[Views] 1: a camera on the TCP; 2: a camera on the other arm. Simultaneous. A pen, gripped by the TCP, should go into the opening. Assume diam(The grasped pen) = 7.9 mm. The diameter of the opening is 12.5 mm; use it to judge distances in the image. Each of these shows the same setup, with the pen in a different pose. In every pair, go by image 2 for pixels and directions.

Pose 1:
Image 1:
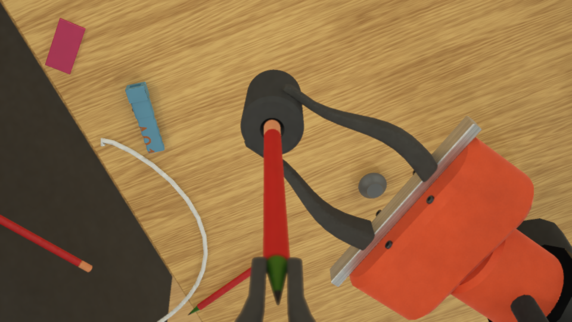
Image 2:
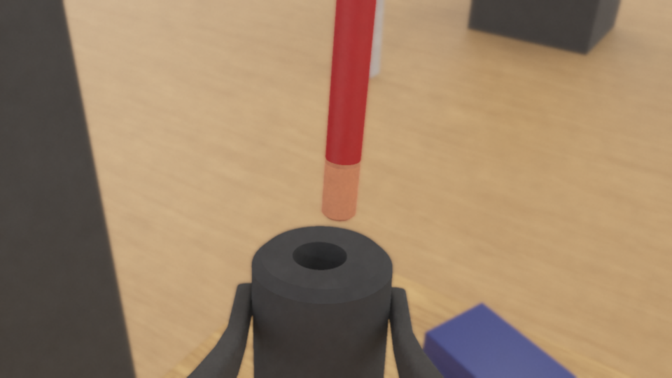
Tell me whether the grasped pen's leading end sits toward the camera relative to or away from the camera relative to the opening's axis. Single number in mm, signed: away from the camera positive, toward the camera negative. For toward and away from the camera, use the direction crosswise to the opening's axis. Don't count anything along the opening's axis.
2.6

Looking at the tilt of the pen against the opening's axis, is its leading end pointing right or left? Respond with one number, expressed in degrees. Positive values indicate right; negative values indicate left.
-2

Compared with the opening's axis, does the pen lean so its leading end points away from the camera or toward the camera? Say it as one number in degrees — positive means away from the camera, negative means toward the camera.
1

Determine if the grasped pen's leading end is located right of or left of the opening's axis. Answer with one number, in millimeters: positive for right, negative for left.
3.8

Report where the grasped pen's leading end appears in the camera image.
[338, 215]

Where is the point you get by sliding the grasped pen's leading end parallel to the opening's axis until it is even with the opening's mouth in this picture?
[336, 250]

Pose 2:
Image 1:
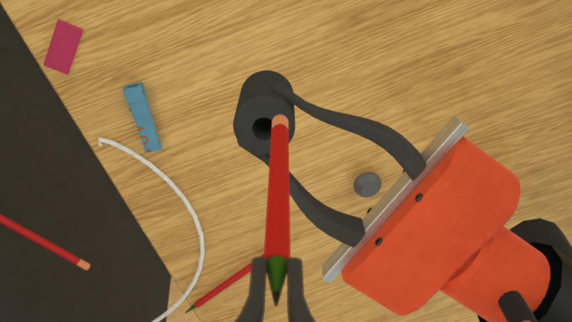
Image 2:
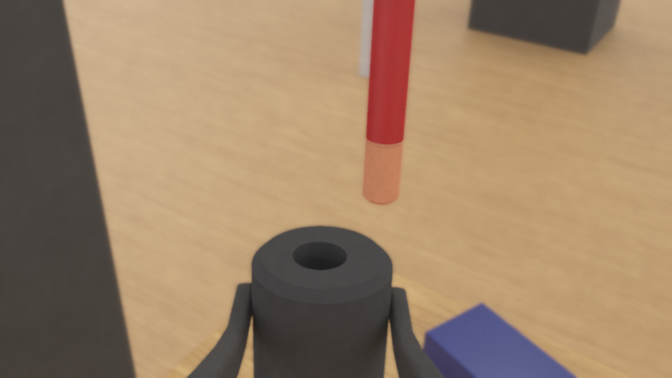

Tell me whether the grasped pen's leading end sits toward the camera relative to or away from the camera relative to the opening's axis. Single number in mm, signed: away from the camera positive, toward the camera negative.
-0.8

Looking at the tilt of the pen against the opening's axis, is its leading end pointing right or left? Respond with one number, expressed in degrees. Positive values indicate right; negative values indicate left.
0

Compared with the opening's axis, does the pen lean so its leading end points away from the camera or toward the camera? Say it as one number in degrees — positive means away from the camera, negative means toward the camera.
0

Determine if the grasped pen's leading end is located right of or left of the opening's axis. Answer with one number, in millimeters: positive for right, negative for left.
12.7

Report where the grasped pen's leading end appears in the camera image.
[380, 198]

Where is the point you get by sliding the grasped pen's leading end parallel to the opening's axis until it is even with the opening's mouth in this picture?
[375, 260]

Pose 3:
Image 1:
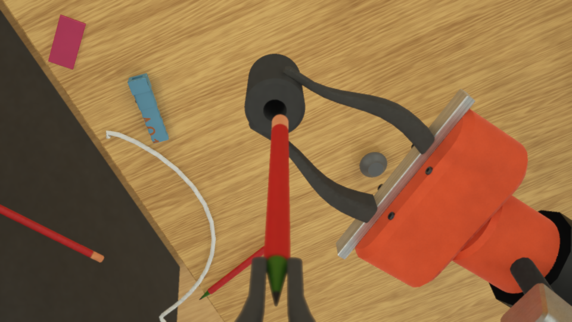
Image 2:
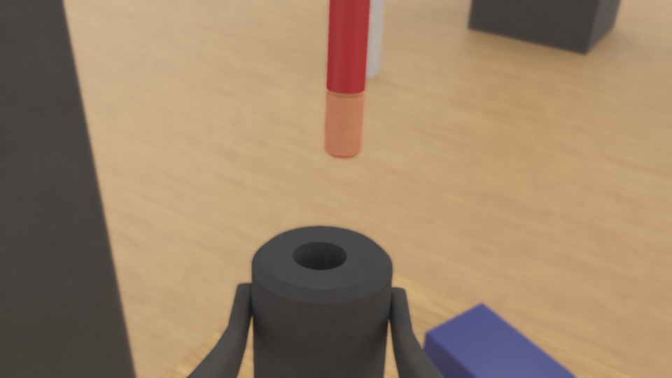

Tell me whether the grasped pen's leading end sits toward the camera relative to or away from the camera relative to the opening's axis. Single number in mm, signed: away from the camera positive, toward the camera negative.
-0.2

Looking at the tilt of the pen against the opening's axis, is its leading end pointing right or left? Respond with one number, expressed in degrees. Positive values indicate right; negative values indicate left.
0

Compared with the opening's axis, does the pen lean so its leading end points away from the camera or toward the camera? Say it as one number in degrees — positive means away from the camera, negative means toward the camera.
-2

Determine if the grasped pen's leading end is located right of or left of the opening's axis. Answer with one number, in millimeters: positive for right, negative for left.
4.1

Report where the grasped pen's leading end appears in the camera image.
[342, 153]

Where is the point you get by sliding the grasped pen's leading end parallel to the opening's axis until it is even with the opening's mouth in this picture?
[338, 256]

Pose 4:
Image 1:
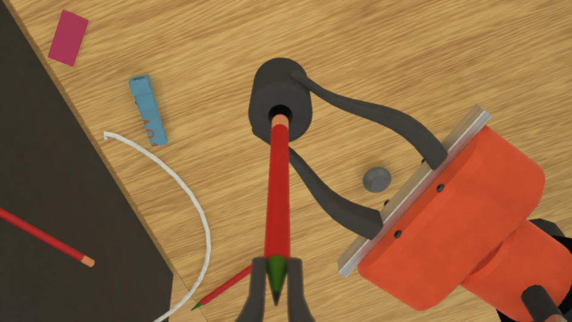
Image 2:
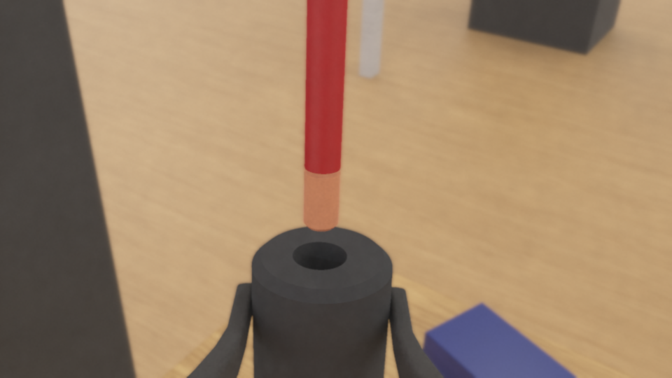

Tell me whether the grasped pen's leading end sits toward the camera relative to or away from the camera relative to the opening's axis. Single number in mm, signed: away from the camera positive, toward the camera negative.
0.0

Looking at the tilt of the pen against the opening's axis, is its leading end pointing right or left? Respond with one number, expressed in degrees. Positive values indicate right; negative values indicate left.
0

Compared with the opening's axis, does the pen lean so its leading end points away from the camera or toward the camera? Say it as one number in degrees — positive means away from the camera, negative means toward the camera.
0

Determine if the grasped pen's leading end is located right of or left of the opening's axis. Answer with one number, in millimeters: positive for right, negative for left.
0.0

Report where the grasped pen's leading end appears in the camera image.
[320, 225]

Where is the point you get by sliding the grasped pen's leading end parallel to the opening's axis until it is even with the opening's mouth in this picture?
[319, 255]

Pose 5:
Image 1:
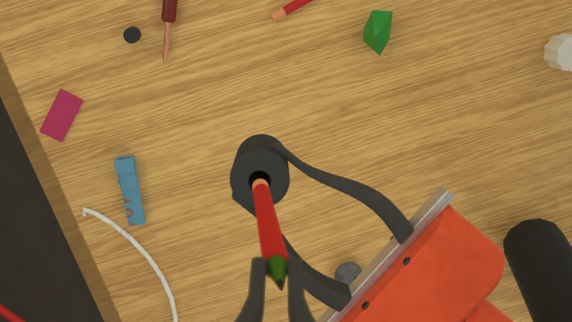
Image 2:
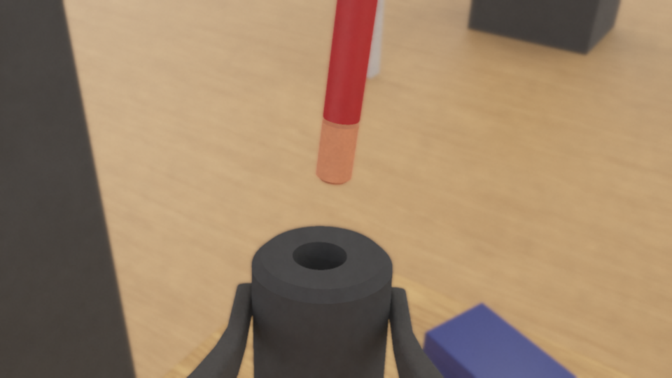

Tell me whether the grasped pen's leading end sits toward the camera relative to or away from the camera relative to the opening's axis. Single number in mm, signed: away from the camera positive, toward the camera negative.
1.0

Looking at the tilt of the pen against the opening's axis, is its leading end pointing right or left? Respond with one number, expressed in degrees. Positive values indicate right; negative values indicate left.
-5

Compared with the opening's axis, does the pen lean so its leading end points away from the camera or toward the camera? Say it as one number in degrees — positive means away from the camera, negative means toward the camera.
0

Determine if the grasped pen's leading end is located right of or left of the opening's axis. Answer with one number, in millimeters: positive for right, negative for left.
2.4

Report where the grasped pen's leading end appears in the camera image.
[333, 179]

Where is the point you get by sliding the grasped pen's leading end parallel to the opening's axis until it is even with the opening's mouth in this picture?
[330, 253]

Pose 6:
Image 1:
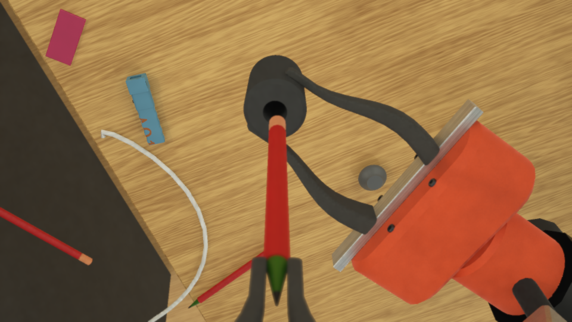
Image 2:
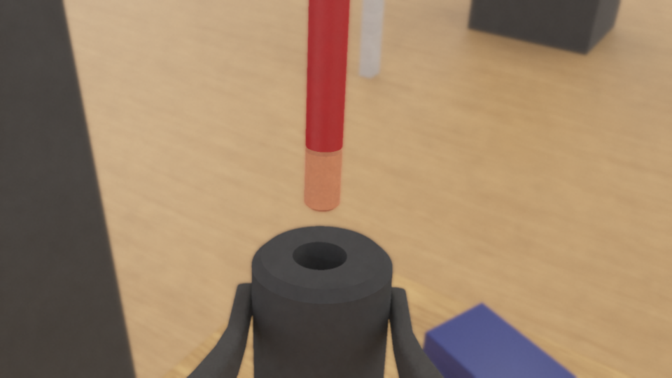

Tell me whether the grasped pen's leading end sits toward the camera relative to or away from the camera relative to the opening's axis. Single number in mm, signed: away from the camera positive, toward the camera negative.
-1.5

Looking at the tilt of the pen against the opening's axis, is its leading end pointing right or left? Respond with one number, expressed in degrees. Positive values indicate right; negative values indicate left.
0

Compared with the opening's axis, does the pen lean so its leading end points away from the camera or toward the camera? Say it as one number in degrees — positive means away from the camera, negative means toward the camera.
0

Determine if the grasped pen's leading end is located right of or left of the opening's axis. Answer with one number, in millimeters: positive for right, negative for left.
0.1

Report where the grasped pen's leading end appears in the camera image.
[321, 205]

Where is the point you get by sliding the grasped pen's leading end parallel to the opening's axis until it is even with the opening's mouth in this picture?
[320, 258]
